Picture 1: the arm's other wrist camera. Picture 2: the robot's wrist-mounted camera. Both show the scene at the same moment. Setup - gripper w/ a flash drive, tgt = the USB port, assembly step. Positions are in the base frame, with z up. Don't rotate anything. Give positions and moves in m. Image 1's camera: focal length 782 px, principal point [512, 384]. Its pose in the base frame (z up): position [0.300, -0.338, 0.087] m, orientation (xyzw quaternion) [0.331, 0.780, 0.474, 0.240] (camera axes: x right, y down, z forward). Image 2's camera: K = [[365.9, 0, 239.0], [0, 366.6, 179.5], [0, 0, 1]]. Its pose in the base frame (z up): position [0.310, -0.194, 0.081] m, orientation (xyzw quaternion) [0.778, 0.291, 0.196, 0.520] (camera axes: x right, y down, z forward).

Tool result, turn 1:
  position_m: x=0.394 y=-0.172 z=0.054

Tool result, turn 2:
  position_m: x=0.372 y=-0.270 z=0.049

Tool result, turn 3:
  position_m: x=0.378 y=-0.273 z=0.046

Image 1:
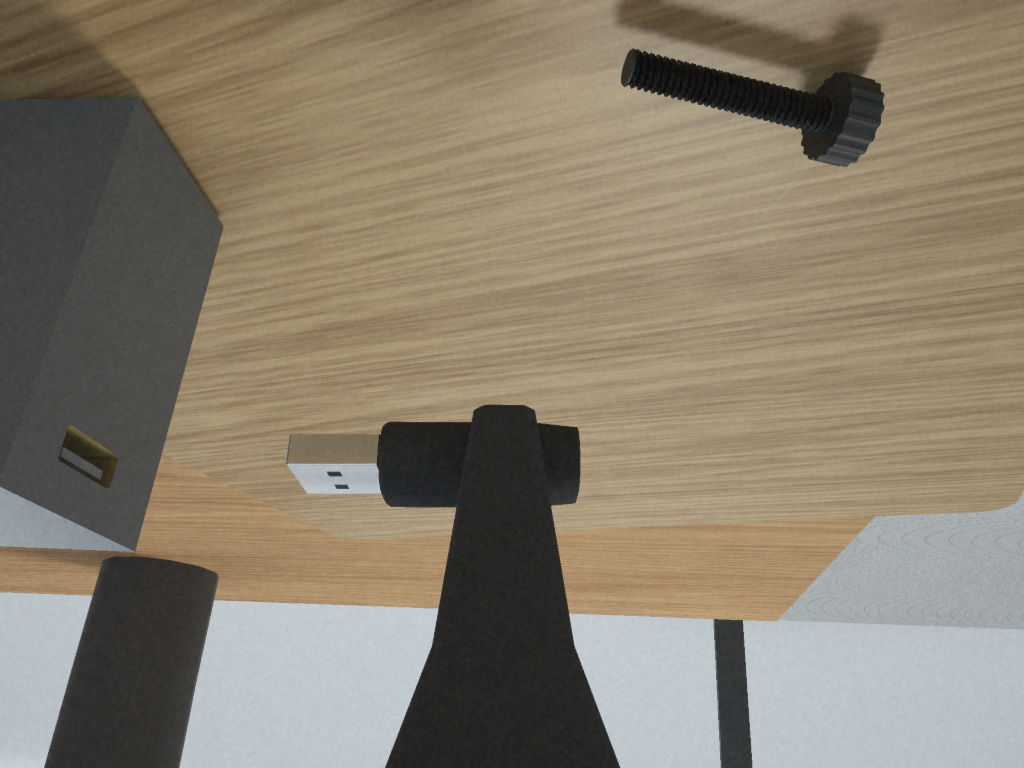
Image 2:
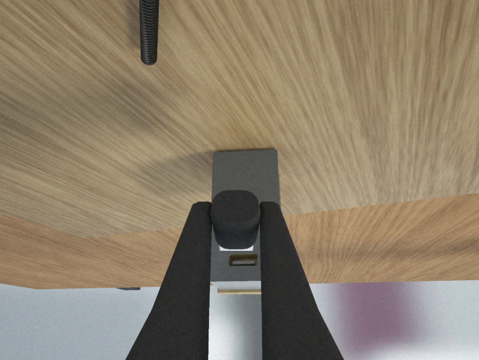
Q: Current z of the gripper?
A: 0.046 m
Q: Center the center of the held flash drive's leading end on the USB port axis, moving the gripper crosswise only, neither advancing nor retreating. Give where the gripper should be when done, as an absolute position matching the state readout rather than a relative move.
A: x=0.378 y=-0.273 z=0.046
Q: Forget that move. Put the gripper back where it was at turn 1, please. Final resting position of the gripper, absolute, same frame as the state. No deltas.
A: x=0.394 y=-0.172 z=0.054
